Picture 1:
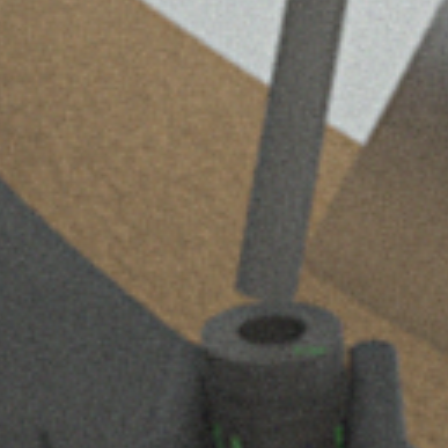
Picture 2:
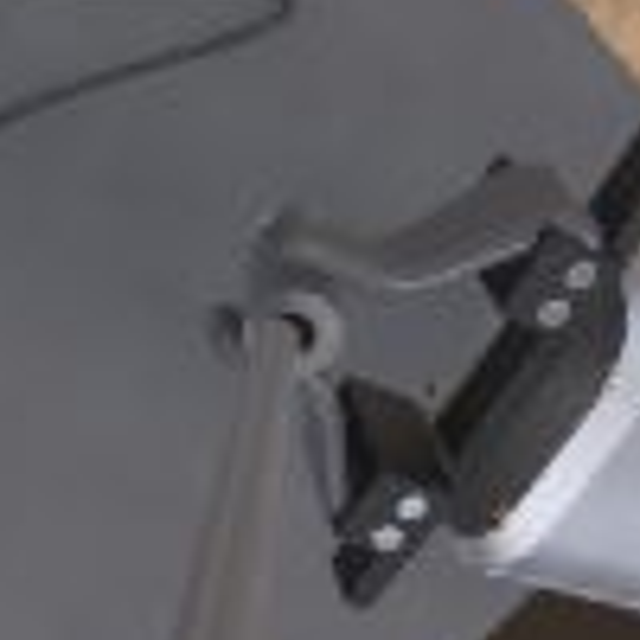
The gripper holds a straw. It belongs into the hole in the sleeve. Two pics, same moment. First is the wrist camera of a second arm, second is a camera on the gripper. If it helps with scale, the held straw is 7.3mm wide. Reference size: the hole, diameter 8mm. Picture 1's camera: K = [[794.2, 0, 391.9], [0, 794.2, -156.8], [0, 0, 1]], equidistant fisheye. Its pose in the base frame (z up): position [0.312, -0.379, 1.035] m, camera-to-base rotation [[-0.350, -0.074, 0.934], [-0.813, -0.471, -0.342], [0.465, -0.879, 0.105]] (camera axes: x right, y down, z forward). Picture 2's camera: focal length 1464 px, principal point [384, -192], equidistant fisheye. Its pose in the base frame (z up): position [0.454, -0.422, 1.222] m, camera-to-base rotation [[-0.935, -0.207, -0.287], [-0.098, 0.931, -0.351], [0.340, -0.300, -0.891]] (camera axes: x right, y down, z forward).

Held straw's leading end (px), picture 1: [265, 293]
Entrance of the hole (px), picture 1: [271, 329]
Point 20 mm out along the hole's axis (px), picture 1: [257, 169]
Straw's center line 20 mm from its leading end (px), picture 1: [293, 130]
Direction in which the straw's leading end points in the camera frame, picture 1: [-0.16, 0.94, -0.29]
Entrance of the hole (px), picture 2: [292, 334]
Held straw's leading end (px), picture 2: [276, 340]
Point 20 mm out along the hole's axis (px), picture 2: [293, 395]
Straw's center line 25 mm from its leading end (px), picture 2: [268, 377]
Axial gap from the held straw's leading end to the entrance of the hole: 4 mm
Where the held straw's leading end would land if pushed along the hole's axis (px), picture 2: [276, 330]
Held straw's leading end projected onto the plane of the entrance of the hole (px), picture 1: [268, 319]
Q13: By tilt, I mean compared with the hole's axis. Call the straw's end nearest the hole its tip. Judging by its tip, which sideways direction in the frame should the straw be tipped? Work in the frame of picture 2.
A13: Left
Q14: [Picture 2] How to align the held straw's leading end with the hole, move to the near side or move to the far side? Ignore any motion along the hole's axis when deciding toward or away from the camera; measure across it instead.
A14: Far side
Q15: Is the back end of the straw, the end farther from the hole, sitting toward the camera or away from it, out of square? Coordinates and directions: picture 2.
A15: Toward the camera
